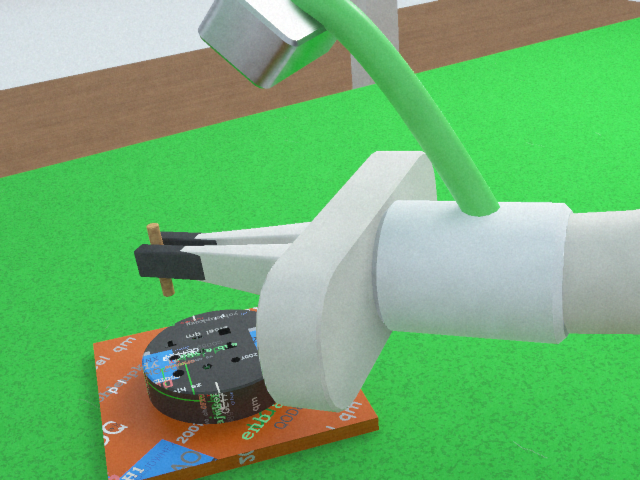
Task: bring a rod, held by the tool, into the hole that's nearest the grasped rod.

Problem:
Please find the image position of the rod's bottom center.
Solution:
(169, 294)
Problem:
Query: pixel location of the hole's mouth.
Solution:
(178, 373)
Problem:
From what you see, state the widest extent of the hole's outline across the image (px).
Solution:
12 px
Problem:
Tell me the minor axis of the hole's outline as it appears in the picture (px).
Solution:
7 px
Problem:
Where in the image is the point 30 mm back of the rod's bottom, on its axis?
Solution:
(155, 238)
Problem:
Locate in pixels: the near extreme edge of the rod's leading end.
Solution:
(169, 296)
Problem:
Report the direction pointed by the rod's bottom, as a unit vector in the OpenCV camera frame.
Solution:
[0.14, 0.90, 0.41]
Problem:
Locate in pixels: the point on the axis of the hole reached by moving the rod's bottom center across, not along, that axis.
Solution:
(164, 296)
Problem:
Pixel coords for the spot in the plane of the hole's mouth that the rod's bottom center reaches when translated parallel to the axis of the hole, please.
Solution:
(183, 370)
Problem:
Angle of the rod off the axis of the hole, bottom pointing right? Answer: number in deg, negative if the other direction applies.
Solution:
3.0
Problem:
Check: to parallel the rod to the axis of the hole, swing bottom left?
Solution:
Yes
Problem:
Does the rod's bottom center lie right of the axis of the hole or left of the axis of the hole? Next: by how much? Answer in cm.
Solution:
Right, 0.25 cm
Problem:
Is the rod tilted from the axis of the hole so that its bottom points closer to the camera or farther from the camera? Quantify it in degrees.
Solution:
Closer, 2.1°
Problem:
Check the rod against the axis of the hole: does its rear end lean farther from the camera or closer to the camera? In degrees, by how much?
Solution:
Farther, 2.1°
